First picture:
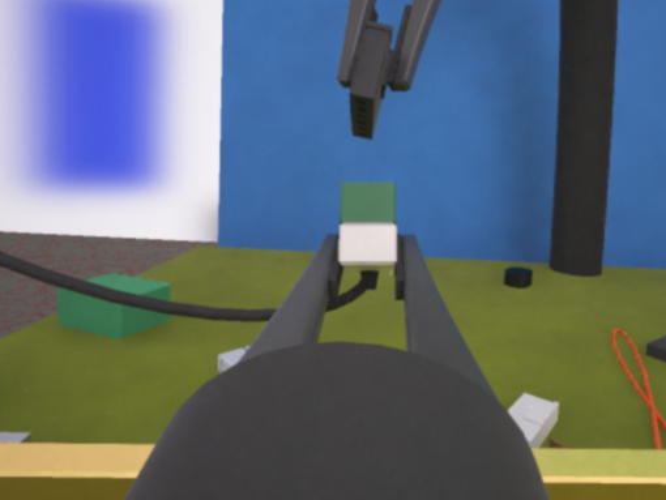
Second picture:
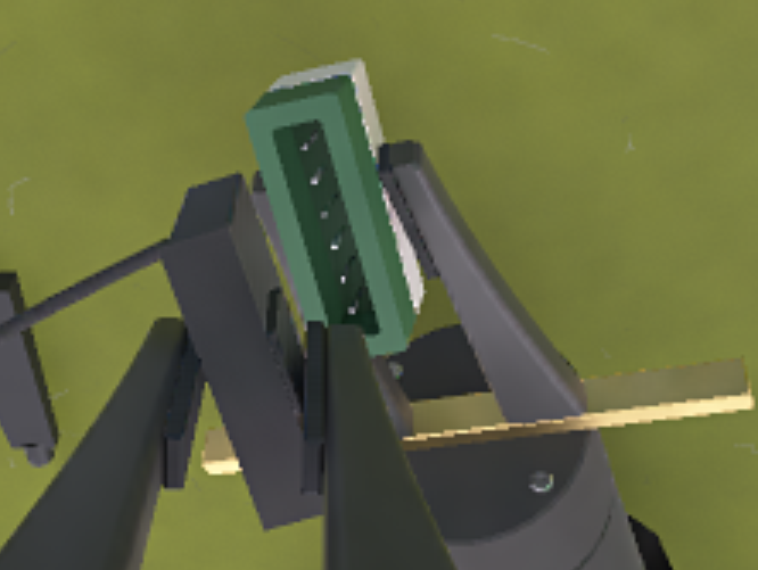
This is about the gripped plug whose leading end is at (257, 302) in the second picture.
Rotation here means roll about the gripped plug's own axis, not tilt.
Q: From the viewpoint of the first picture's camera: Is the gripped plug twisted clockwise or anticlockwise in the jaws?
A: Clockwise

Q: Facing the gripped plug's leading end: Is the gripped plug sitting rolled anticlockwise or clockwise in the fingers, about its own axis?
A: Clockwise

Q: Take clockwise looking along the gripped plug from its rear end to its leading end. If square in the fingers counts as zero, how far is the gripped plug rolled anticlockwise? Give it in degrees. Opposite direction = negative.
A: 20

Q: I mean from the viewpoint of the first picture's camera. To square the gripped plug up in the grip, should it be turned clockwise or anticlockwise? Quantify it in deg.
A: Anticlockwise, 20°
